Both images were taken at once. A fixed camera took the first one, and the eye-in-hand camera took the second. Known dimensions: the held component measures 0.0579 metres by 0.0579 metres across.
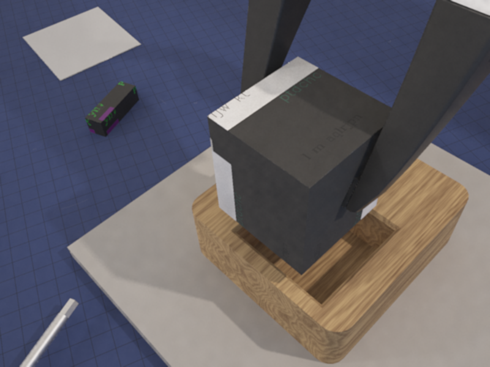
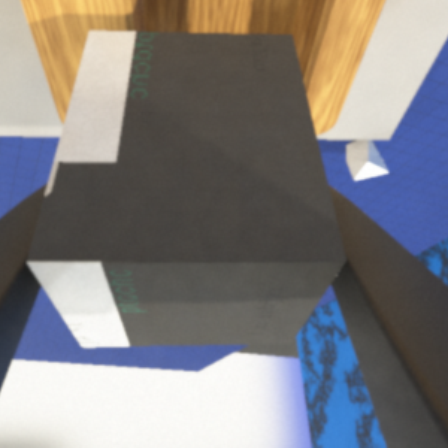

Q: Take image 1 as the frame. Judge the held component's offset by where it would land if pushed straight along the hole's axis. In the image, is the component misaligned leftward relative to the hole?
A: Yes
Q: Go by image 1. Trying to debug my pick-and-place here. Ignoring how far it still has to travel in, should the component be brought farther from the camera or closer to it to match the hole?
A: Closer
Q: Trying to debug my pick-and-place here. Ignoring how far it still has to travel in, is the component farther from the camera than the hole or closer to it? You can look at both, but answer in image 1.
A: Farther
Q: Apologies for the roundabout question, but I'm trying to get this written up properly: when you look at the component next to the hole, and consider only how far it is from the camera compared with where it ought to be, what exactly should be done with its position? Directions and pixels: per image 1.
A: Move it closer to the camera
